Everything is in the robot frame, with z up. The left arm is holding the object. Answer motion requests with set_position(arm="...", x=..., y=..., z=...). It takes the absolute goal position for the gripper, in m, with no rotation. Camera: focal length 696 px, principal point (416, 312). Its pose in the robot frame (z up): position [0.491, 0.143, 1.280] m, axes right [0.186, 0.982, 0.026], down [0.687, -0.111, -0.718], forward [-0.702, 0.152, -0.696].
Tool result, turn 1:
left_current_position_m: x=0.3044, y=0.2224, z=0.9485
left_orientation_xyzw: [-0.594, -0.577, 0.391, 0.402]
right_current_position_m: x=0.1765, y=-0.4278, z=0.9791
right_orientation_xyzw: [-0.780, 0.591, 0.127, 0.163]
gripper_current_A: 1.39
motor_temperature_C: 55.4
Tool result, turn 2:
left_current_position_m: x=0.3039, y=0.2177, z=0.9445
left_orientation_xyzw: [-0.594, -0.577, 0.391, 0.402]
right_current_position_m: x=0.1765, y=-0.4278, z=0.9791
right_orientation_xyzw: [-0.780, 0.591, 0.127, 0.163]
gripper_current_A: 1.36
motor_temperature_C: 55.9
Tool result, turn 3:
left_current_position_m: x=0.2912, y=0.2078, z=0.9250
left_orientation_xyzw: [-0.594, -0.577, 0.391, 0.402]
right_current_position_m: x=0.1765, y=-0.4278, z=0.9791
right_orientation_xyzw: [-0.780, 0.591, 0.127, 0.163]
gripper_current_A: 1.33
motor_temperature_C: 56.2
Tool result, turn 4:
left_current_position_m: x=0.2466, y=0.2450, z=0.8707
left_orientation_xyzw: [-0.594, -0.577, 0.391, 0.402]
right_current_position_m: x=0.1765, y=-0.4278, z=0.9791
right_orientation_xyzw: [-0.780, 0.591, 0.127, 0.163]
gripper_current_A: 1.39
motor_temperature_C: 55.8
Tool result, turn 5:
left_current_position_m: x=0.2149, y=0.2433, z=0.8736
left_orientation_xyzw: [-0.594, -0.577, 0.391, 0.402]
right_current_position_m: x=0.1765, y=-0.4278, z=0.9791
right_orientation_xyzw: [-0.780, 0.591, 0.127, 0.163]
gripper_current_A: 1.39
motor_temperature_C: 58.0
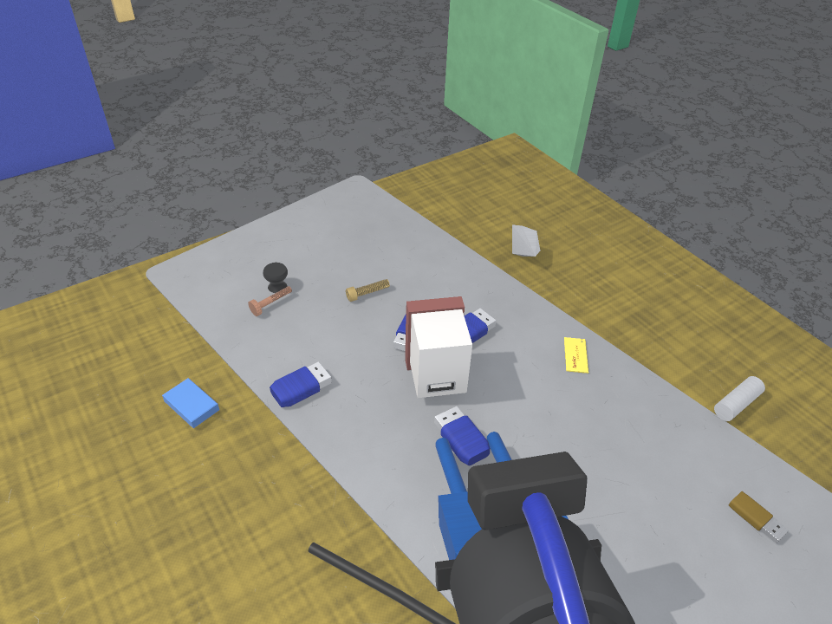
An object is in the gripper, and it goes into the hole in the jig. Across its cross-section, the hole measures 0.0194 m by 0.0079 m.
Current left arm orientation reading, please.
[-0.594, -0.577, 0.391, 0.402]

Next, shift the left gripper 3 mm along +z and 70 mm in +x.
set_position(arm="left", x=0.2849, y=0.2433, z=0.8766)

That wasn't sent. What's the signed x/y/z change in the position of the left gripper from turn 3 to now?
x=-0.0763, y=0.0355, z=-0.0514

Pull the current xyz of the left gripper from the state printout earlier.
x=0.2149, y=0.2433, z=0.8736
